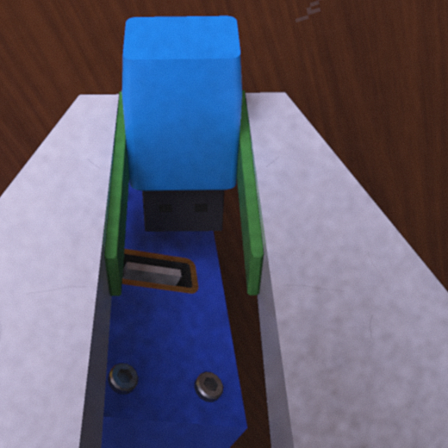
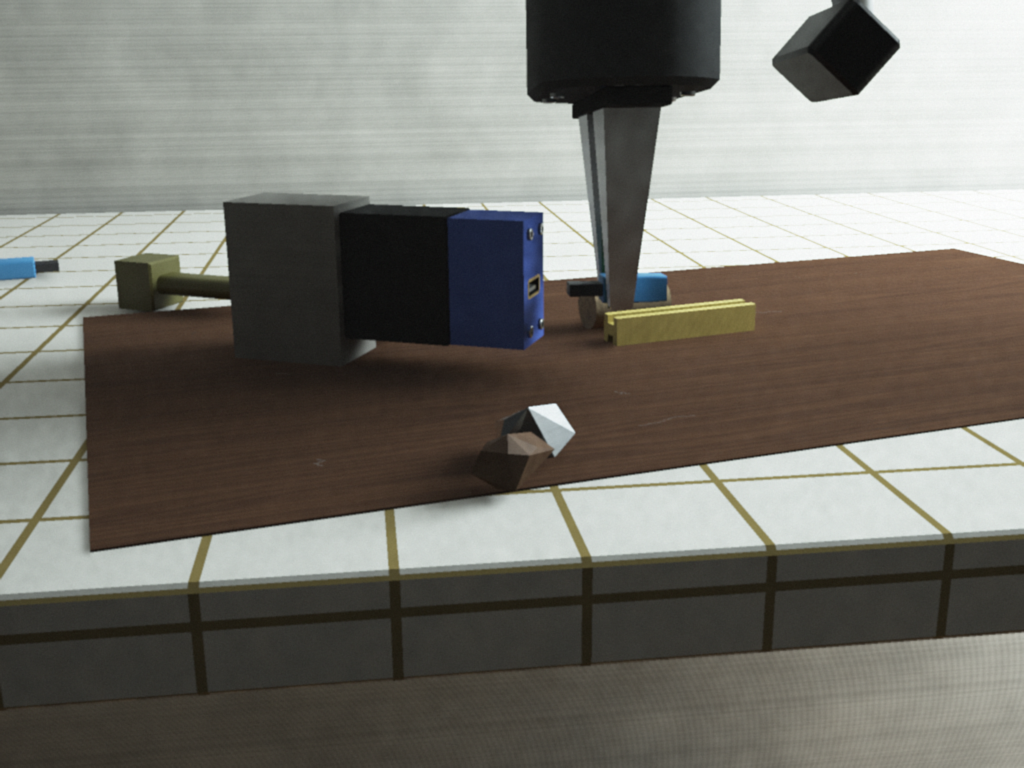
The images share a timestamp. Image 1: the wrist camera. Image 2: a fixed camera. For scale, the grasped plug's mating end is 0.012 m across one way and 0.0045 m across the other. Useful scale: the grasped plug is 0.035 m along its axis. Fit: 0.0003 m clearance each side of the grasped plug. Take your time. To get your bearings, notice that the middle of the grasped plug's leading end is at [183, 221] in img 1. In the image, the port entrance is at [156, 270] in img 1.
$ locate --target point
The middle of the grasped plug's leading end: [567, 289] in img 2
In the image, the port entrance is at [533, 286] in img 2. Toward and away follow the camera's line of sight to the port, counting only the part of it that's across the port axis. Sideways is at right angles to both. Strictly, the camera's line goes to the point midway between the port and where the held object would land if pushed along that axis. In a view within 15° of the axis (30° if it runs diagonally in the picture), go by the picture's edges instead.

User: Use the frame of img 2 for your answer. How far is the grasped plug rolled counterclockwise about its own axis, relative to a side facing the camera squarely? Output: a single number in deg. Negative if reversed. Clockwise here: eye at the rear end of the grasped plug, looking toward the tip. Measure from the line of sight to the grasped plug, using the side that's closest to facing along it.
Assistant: 6
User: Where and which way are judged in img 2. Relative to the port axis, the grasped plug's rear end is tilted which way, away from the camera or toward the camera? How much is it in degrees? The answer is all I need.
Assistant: 21° away
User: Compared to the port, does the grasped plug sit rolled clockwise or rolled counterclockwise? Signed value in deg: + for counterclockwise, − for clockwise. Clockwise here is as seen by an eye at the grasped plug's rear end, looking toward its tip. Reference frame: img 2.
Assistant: -5
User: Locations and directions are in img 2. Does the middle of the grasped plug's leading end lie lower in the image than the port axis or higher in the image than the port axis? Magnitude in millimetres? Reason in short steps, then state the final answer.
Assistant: Tip at [567, 289], port at [533, 286]
Gap along the axis ≈ 12.9 mm
Pushed straight in, it lands at [533, 287]
Its miss has a component of 0.5 px down in the image
Scale that way ≈ 2.75 px/mm
Offset = 0.5 / 2.75 = 0.2 mm
=> 0.2 mm lower
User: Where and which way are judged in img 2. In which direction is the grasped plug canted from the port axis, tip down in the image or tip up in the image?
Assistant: down
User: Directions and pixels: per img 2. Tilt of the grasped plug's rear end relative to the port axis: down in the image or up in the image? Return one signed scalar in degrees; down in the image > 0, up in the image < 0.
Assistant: -4
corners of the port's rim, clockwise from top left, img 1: [119, 253], [189, 263], [192, 288], [120, 278]
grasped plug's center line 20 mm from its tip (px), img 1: [182, 126]
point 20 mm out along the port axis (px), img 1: [200, 191]
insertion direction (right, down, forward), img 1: [-0.35, 0.72, 0.60]
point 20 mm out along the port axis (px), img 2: [586, 289]
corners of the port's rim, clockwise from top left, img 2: [528, 282], [538, 276], [538, 290], [528, 296]
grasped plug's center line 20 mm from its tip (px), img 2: [622, 287]
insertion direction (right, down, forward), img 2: [-0.95, -0.08, 0.30]
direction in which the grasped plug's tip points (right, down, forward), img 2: [-1.00, 0.03, -0.05]
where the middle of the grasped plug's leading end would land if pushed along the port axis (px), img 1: [156, 269]
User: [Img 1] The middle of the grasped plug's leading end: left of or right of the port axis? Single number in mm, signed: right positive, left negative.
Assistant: -0.1
